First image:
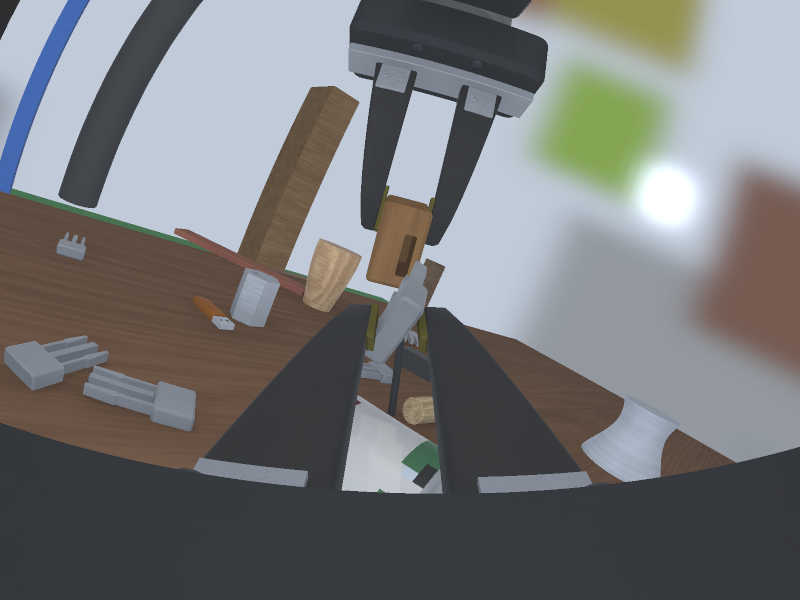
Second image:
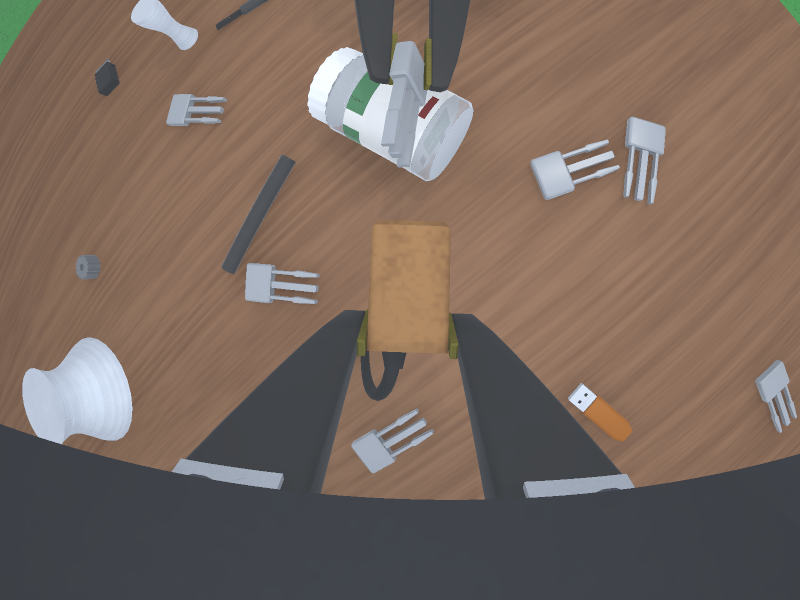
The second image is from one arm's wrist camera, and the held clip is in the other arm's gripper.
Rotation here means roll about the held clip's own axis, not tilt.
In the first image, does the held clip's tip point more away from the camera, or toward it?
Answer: away
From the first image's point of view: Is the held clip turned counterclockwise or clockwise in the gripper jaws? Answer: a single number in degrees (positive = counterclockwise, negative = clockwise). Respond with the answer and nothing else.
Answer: -31.8
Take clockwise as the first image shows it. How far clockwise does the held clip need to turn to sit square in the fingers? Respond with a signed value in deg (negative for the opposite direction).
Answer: -31.8
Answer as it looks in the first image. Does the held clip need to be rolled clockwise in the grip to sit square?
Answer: no
